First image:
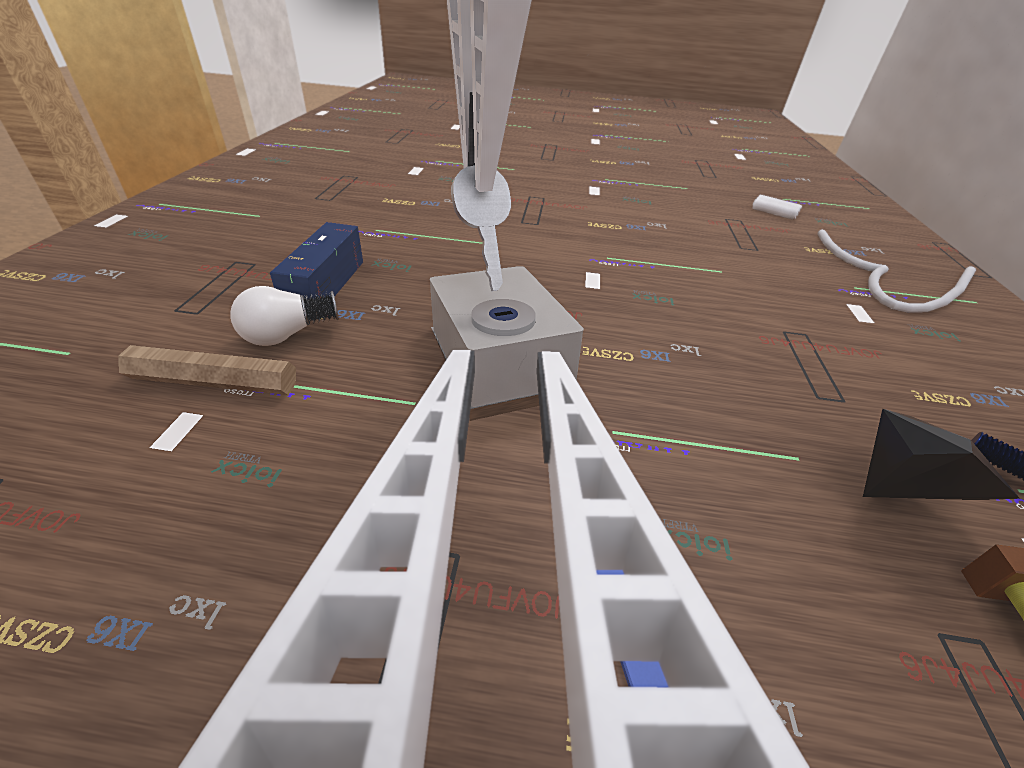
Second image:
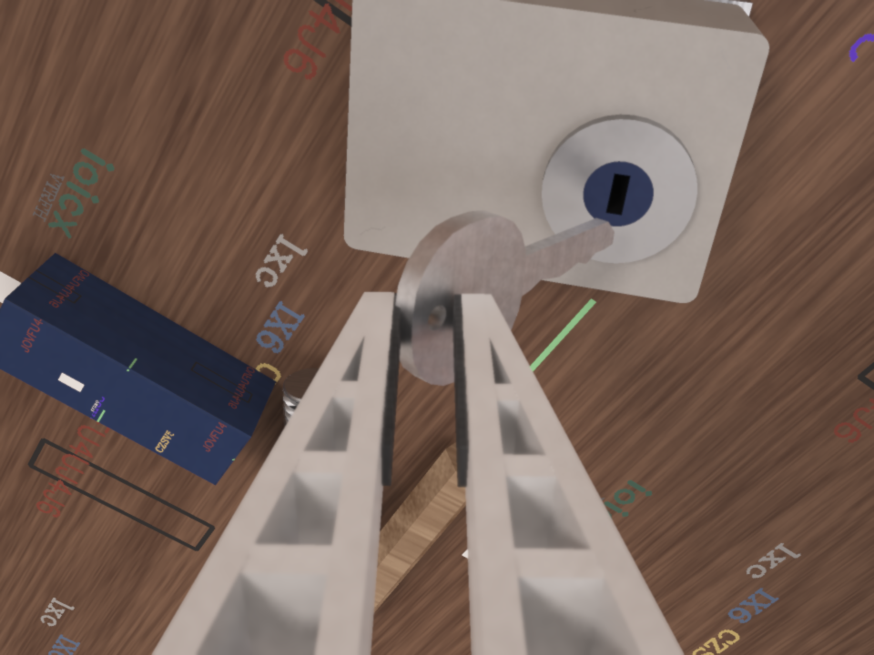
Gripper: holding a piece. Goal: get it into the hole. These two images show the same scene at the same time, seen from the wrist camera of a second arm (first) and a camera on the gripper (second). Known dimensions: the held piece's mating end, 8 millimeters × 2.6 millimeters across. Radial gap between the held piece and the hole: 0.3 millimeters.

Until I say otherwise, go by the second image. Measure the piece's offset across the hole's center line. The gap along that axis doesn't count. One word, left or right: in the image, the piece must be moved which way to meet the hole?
right
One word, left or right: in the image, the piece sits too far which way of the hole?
left
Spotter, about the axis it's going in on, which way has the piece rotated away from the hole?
Counterclockwise
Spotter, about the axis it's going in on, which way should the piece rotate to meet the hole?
Clockwise
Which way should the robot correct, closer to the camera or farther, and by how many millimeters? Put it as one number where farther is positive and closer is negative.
-3.8 mm
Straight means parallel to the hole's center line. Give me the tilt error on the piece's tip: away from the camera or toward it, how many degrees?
Away from the camera, 9.0°
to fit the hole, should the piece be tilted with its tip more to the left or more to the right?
left
